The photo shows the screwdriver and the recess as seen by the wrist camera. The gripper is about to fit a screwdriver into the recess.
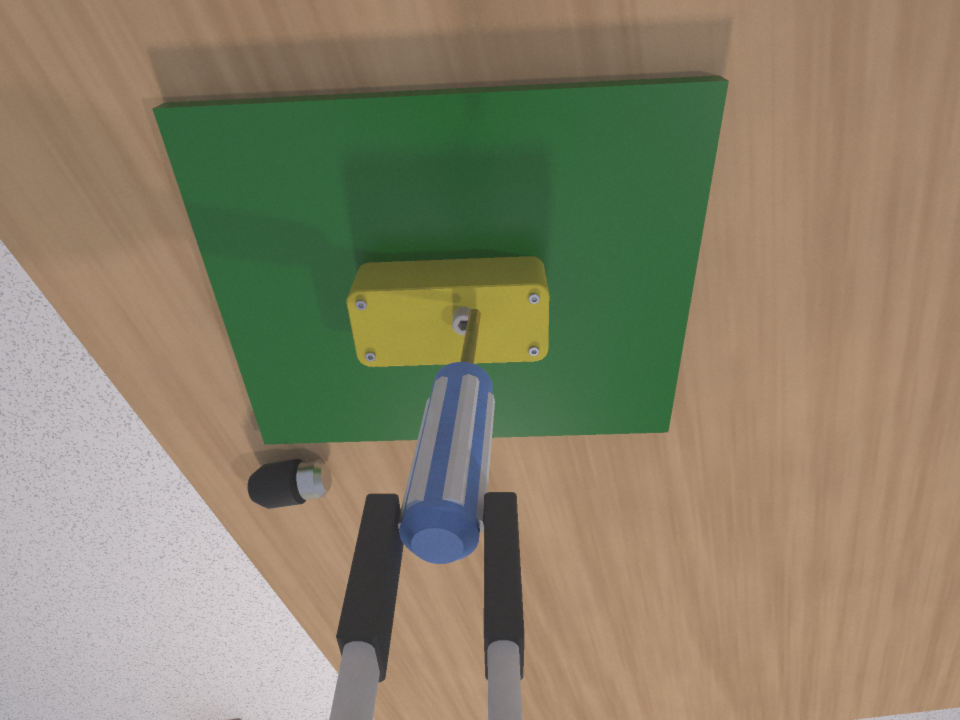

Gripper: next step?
Tilt the screwdriver's back end 4 deg to the right, pivoting on its leading end. Shift the screwdriver 3.7 mm to the left and 6.8 mm away from the viewer. Then guide it straight in.
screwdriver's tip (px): (475, 313)
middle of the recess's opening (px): (464, 325)
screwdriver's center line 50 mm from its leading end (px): (461, 398)
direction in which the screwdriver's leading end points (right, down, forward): [0.07, -0.54, 0.84]
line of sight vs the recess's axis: 31 deg
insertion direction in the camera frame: [0.01, -0.57, 0.82]
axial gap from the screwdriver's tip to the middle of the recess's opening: 2.7 mm
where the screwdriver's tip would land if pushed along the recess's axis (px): (475, 309)
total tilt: 4 deg
